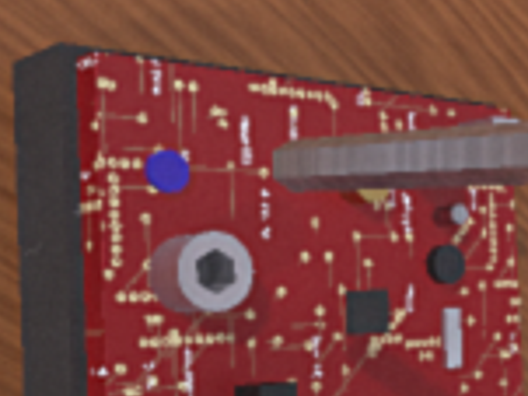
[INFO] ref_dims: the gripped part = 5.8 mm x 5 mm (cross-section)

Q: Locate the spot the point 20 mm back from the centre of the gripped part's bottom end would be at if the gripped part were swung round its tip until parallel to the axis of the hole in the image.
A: (403, 143)
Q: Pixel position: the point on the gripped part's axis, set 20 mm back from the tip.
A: (409, 159)
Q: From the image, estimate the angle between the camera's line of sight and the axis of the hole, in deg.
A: 29°
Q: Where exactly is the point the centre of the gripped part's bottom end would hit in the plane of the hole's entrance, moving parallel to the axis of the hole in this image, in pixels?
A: (160, 192)
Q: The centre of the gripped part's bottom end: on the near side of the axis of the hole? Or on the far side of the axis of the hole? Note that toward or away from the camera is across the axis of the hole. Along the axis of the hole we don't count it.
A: near side
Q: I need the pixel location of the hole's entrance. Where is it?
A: (216, 271)
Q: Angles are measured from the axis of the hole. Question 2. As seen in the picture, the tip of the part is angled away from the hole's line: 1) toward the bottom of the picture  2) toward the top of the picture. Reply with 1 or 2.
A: 2
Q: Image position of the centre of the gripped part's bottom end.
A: (290, 166)
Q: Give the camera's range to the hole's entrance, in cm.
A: 15.5 cm
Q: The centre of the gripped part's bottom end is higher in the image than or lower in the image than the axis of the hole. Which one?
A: higher
